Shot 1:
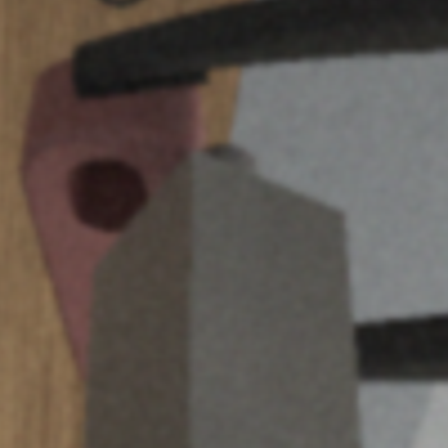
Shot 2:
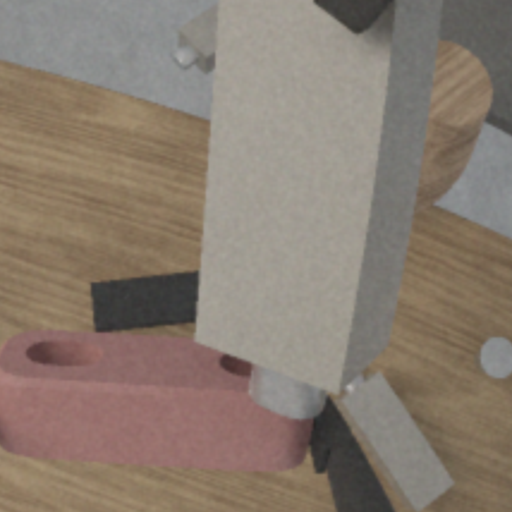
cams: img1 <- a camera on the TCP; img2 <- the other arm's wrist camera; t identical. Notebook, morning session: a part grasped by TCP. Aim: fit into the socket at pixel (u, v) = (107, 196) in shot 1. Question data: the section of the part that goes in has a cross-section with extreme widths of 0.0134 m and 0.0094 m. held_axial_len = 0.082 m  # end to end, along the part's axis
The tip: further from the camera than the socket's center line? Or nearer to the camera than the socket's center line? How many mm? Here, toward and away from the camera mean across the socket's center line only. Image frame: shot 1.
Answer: nearer, 5.8 mm
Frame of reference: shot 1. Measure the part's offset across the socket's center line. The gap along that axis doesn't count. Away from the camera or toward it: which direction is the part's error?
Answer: Toward the camera.
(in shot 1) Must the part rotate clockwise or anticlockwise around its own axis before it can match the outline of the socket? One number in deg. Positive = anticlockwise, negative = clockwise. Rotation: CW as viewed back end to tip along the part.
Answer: 36
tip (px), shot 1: (215, 176)
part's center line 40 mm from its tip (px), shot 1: (216, 437)
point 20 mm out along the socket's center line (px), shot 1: (96, 314)
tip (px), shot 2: (286, 401)
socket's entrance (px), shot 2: (257, 364)
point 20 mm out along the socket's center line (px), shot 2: (269, 263)
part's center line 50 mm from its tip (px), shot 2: (325, 101)
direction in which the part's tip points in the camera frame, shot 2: [-0.05, 0.87, 0.48]
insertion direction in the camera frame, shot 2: [-0.06, 0.89, 0.46]
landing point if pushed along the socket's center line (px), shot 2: (285, 404)
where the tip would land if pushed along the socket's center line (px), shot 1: (215, 173)
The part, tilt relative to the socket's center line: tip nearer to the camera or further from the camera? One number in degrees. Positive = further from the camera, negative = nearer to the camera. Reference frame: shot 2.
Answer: 2
